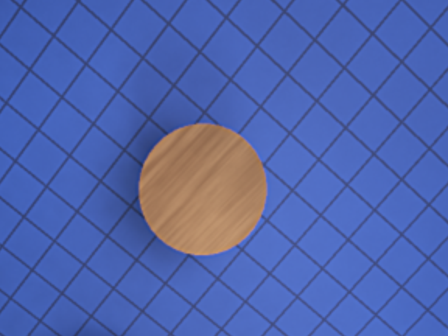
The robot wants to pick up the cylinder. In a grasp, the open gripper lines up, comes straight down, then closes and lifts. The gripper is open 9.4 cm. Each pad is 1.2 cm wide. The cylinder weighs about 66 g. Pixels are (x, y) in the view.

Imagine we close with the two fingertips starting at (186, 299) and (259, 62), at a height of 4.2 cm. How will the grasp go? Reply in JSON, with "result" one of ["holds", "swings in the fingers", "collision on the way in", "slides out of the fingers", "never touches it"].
{"result": "holds"}
